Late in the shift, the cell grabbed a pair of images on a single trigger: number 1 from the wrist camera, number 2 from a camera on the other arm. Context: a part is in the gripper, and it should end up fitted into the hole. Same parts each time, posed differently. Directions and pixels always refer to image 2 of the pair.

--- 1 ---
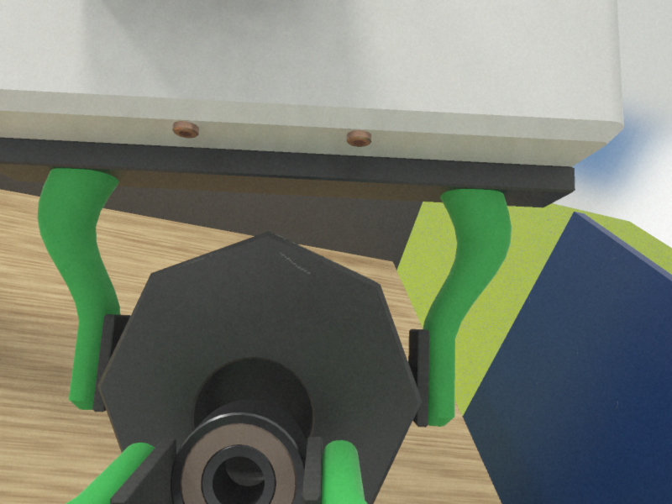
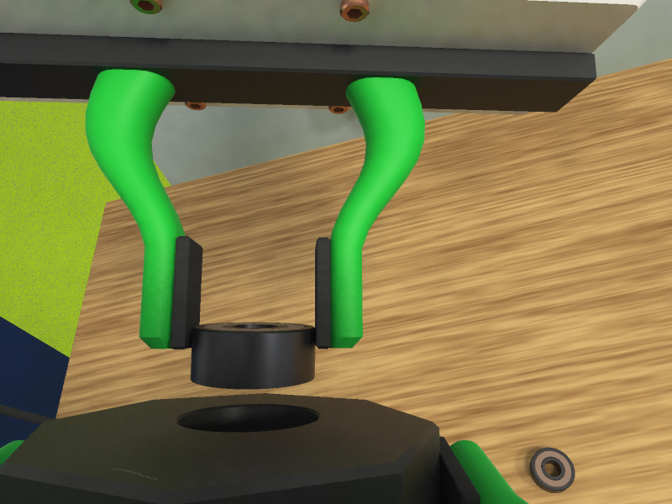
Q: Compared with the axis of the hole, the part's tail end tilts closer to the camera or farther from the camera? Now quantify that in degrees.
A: Closer, 4°

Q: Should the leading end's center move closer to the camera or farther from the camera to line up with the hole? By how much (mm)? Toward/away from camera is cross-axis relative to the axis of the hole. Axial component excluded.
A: Closer, 5.7 mm
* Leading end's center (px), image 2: (253, 376)
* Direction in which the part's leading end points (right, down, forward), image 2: [-0.01, 1.00, -0.08]
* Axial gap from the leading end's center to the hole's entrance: 5.9 mm

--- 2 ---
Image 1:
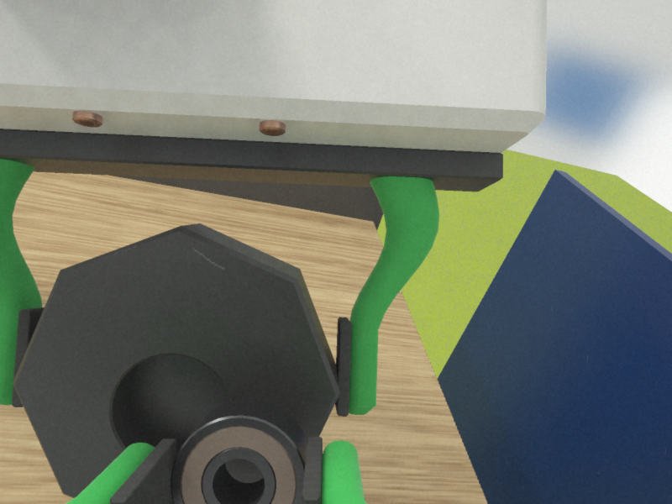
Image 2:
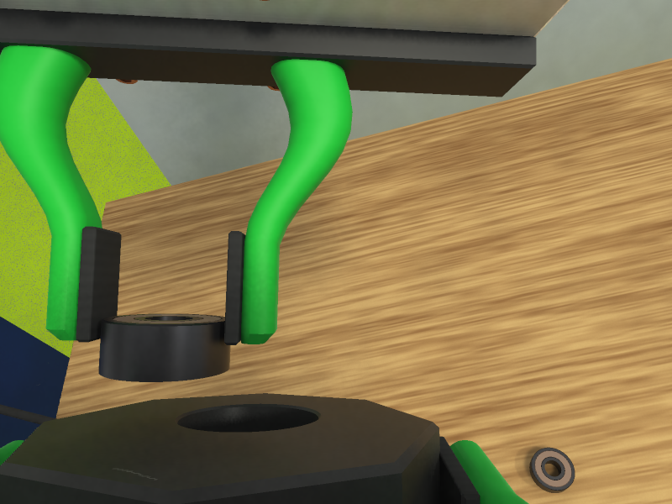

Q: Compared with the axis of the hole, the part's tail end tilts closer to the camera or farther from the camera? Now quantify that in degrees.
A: Closer, 6°

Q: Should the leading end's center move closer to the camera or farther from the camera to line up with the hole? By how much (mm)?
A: Closer, 8.9 mm
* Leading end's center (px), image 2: (167, 368)
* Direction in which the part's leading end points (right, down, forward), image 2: [-0.03, 1.00, -0.06]
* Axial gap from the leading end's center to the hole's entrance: 7.4 mm

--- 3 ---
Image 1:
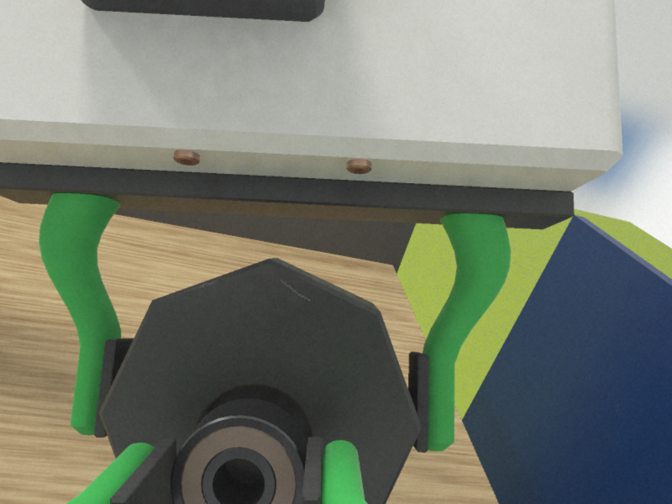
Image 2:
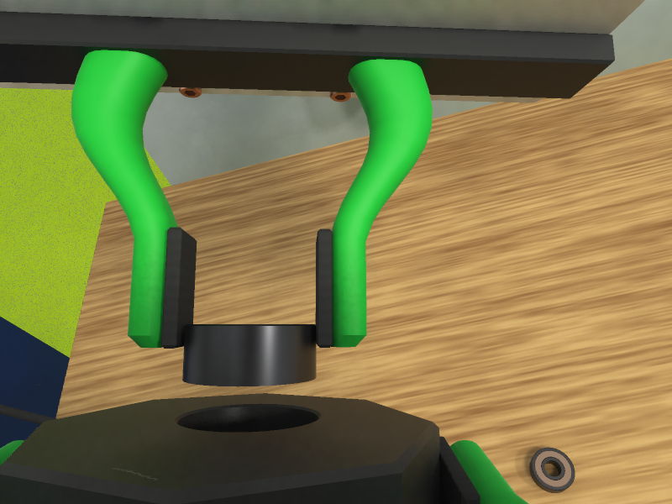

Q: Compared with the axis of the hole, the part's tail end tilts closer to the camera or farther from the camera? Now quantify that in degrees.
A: 0°

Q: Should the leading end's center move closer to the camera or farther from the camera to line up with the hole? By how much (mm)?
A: 0.0 mm
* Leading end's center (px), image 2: (250, 377)
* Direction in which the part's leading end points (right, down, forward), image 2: [0.00, 0.99, -0.15]
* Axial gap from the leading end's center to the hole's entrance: 6.3 mm

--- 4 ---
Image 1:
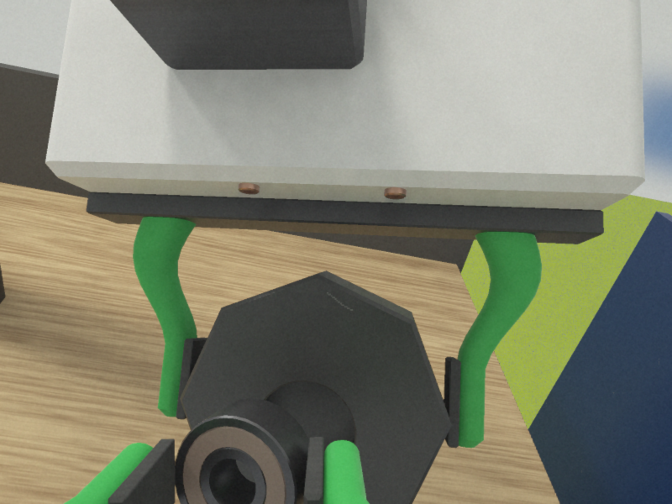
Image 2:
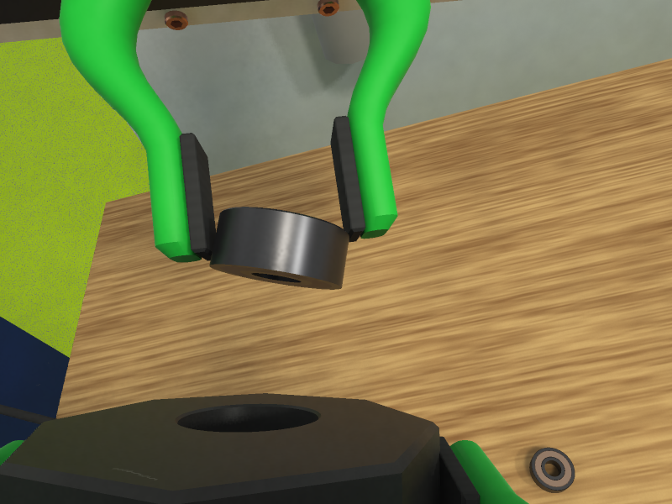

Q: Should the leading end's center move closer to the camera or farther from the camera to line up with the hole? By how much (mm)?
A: Farther, 4.3 mm
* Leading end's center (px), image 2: (276, 277)
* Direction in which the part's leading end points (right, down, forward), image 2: [-0.15, 0.97, -0.17]
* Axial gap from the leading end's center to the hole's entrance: 23.2 mm
